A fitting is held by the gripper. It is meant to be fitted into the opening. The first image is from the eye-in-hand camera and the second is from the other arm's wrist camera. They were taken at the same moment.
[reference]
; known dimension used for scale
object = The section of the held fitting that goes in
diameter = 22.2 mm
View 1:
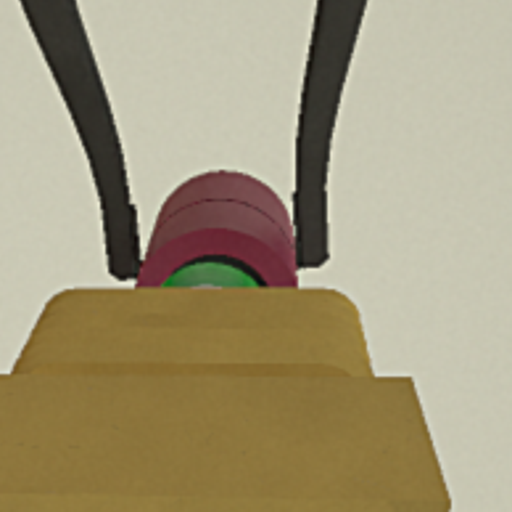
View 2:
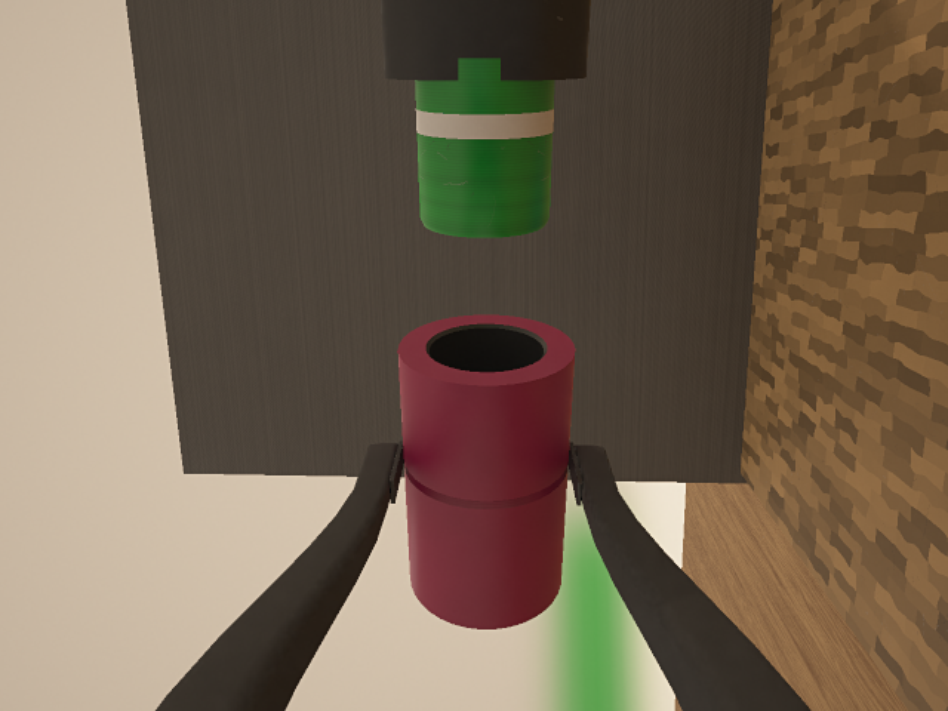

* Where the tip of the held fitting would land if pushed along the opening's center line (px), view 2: [484, 360]
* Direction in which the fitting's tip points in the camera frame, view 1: [0.10, -0.35, 0.93]
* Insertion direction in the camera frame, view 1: [0.10, -0.35, 0.93]
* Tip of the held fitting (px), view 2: [484, 222]
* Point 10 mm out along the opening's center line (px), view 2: [486, 298]
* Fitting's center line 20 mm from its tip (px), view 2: [484, 99]
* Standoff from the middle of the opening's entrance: 26.3 mm
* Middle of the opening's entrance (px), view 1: [215, 310]
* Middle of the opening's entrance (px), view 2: [486, 346]
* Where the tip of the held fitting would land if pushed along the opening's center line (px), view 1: [214, 278]
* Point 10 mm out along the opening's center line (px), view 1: [213, 326]
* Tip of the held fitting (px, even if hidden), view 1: [210, 319]
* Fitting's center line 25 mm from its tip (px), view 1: [204, 367]
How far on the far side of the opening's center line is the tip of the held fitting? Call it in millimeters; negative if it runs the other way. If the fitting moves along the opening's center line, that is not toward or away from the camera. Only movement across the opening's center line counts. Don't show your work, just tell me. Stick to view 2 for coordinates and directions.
-6.7
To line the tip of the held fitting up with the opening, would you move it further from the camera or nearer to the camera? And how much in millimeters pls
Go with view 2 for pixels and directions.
Further, 6.7 mm
